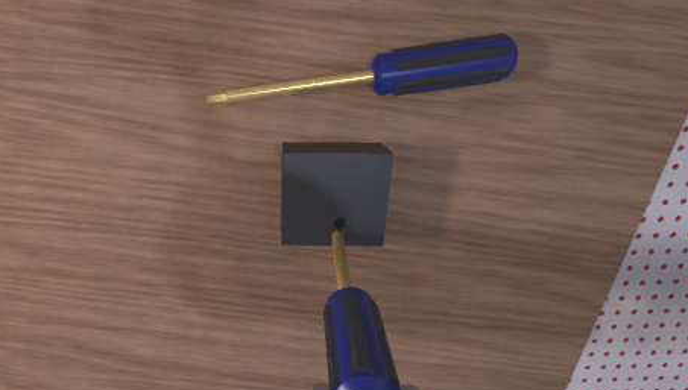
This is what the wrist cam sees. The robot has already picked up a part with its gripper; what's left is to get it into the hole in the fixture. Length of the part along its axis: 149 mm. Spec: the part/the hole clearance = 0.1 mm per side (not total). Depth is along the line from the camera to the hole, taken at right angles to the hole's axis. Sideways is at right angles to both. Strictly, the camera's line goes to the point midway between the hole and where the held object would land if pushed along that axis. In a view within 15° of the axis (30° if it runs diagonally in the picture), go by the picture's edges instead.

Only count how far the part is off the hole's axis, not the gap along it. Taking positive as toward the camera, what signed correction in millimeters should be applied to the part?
+3.6 mm
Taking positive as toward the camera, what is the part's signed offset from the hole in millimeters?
-3.6 mm
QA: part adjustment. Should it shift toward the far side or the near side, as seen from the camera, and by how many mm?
Near side, 3.6 mm
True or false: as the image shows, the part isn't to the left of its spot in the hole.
False
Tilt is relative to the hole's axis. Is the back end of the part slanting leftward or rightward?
It slants leftward.
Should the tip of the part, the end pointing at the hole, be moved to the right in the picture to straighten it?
No
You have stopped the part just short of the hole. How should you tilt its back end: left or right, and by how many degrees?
Right, 3°
